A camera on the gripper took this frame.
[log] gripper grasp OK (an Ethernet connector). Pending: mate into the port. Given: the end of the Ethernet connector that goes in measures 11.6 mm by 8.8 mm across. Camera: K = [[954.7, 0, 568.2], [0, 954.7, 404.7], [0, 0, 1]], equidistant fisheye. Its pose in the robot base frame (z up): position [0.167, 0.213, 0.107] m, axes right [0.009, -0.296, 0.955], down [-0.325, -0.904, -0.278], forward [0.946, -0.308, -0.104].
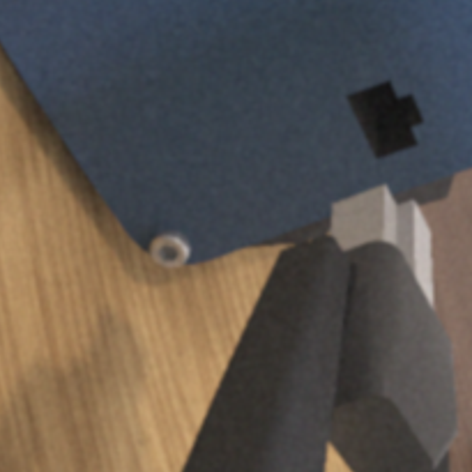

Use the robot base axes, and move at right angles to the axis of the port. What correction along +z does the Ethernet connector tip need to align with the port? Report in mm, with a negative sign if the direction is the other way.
-2
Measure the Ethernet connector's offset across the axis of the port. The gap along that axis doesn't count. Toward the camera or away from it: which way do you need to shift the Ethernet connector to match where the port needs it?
Away
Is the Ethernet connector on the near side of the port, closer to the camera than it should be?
Yes
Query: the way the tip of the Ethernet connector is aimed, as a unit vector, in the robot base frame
[0.87, 0.48, 0.00]
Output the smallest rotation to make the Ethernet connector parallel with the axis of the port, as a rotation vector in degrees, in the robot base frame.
[0, 0, 0]
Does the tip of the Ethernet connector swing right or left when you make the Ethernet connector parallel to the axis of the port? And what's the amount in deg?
0 deg
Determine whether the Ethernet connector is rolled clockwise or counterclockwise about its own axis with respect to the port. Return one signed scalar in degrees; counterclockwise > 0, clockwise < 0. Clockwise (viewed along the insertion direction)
1
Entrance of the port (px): [382, 120]
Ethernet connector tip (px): [379, 229]
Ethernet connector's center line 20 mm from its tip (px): [377, 343]
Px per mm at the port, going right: 6.7
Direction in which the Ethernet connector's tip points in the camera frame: [-0.14, -0.72, 0.68]
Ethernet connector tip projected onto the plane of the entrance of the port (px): [384, 99]
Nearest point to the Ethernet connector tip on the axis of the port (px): [378, 253]
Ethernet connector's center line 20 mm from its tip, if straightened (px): [377, 343]
